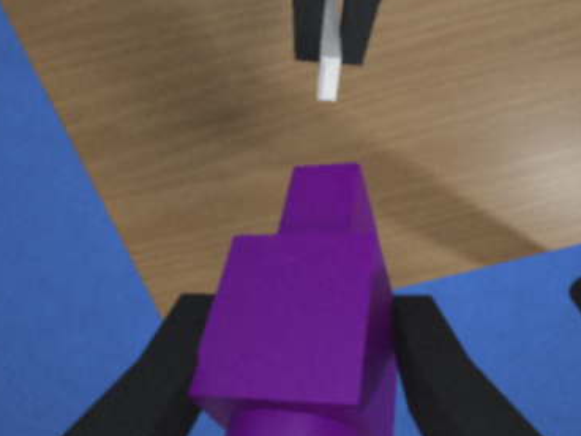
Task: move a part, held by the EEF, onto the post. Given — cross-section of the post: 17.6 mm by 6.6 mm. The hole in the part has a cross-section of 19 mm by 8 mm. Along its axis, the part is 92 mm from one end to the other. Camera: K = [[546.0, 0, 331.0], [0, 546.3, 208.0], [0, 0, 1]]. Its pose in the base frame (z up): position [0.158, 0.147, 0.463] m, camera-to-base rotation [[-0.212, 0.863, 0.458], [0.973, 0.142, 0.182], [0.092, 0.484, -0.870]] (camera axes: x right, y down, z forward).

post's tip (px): [328, 82]
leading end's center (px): [337, 200]
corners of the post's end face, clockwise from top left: [325, 64], [335, 65], [331, 99], [321, 99]
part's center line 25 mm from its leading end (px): [323, 283]
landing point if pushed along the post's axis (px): [332, 65]
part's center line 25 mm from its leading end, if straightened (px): [340, 280]
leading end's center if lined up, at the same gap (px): [331, 218]
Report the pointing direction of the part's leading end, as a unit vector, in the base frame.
[-0.41, 0.13, -0.90]
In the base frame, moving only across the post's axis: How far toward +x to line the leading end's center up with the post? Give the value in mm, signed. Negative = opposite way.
6.5
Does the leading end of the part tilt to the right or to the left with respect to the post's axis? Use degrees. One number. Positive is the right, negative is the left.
9
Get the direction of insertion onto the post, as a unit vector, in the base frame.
[-0.33, 0.00, -0.95]
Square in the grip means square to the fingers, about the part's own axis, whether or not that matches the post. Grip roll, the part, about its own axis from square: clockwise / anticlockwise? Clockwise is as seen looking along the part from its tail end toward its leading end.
anticlockwise
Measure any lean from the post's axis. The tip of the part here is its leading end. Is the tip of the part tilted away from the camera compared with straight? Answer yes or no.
no
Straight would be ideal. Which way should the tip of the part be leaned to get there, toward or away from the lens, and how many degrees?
Away from the lens, 4°
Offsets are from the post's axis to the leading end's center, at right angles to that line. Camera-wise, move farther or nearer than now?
Farther
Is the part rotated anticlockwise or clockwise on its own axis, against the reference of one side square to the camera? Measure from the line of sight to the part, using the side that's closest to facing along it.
anticlockwise
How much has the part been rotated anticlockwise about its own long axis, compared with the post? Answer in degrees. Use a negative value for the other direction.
19
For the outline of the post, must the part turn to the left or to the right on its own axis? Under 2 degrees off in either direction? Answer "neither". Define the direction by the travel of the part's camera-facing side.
right
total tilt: 10 degrees
